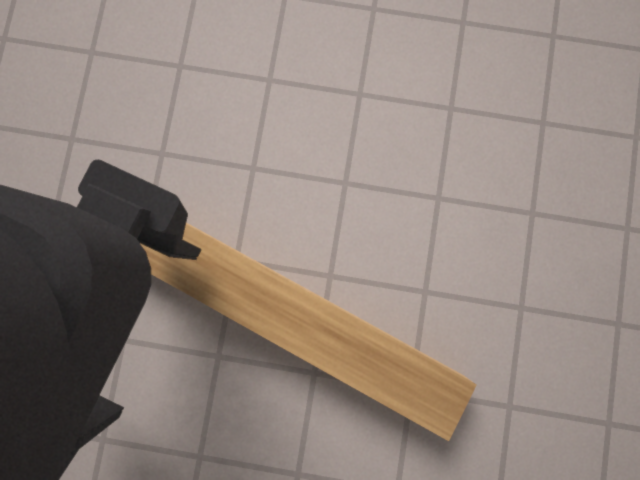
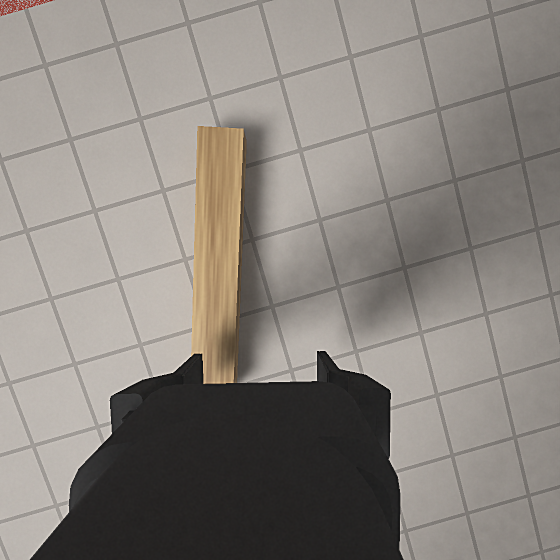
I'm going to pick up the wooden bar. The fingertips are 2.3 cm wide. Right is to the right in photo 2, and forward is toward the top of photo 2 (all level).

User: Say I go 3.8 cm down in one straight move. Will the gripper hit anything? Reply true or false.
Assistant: true
